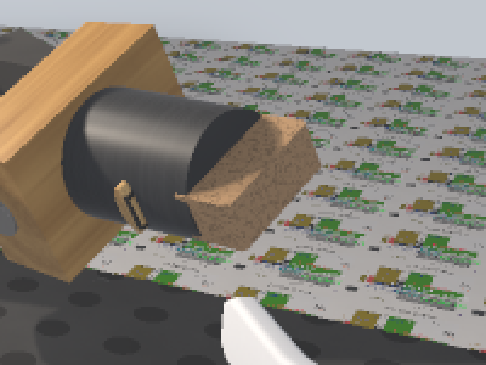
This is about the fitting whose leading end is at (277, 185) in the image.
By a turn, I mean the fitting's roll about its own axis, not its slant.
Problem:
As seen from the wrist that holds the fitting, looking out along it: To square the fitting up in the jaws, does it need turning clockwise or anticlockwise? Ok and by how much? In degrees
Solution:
anticlockwise, 19 degrees
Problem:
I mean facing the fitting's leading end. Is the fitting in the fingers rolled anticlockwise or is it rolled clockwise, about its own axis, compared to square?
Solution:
anticlockwise
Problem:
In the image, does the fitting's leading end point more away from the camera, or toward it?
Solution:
toward
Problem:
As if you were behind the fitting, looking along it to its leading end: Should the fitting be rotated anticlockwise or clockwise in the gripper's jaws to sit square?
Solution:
anticlockwise
